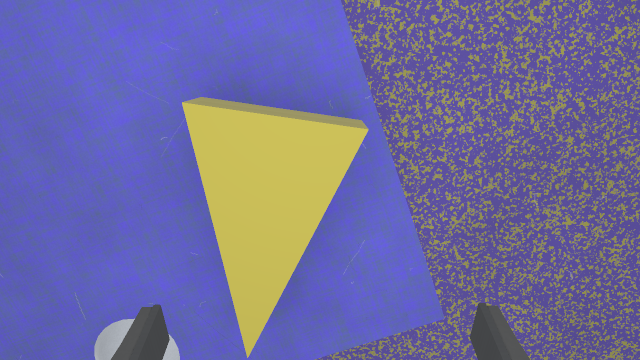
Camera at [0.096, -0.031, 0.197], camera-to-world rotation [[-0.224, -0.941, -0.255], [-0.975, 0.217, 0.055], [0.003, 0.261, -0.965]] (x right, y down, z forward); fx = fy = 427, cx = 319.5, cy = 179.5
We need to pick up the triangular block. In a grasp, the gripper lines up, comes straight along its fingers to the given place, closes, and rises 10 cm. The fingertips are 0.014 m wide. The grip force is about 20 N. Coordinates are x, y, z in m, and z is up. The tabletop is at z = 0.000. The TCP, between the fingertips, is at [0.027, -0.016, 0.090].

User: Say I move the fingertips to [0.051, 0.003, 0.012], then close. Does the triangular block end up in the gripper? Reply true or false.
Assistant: true

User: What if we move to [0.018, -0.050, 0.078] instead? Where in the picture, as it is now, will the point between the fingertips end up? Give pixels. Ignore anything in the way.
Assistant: [430, 302]

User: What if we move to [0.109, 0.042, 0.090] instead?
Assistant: [14, 79]
